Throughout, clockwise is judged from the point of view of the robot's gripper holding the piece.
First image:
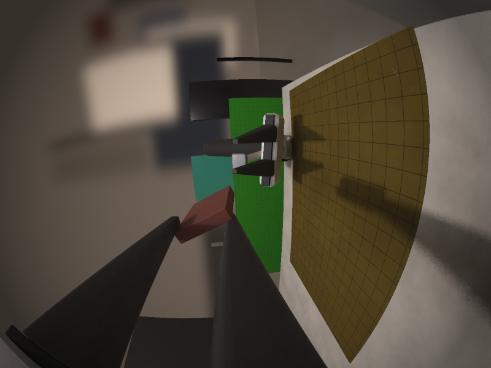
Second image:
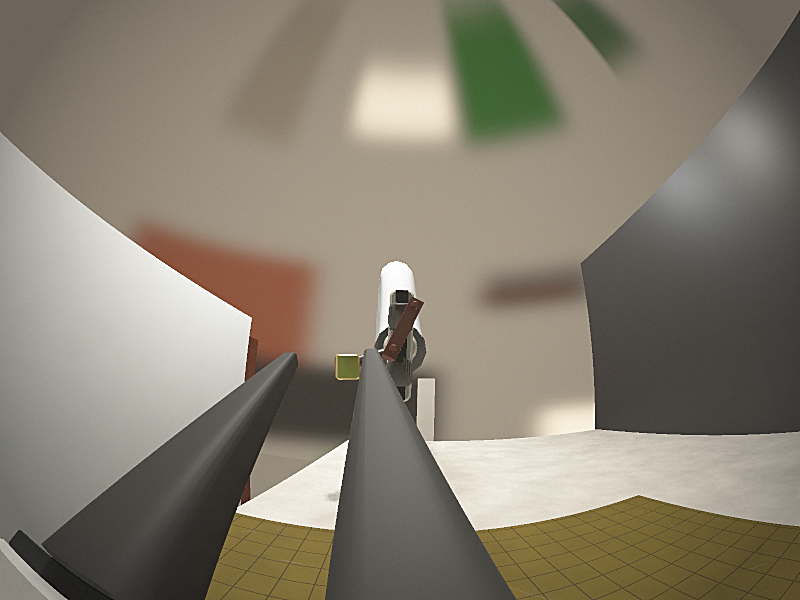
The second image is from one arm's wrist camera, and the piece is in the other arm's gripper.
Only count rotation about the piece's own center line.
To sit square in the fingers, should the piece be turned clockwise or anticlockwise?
Clockwise
